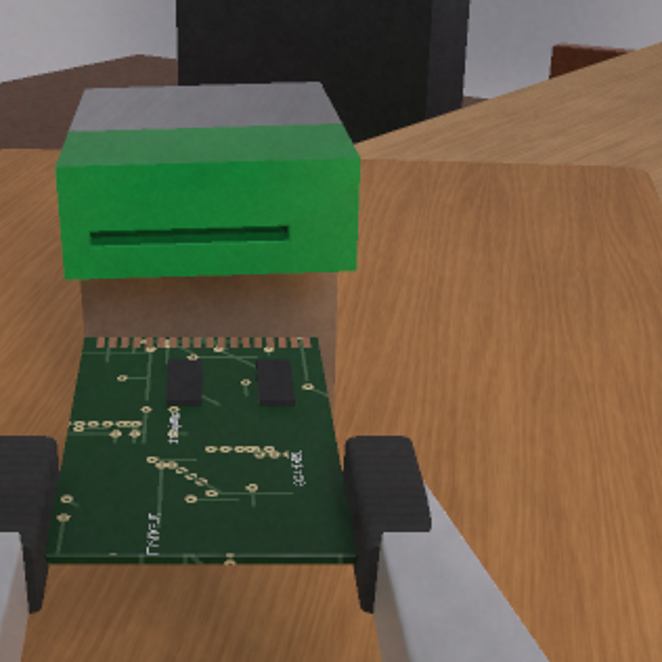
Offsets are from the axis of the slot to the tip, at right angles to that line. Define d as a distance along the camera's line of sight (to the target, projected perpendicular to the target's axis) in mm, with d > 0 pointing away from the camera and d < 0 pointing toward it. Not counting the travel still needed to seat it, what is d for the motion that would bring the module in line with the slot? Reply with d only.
-2.7
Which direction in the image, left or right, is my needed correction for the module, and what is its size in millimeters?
Left, 1.7 mm
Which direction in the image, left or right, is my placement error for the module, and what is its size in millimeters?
Right, 1.7 mm
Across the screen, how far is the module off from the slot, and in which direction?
1.7 mm to the right
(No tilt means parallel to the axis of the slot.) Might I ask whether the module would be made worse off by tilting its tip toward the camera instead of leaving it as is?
Yes
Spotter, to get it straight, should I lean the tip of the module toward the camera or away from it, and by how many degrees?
Away from the camera, 4.9°
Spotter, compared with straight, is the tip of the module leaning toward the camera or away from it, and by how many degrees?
Toward the camera, 4.9°
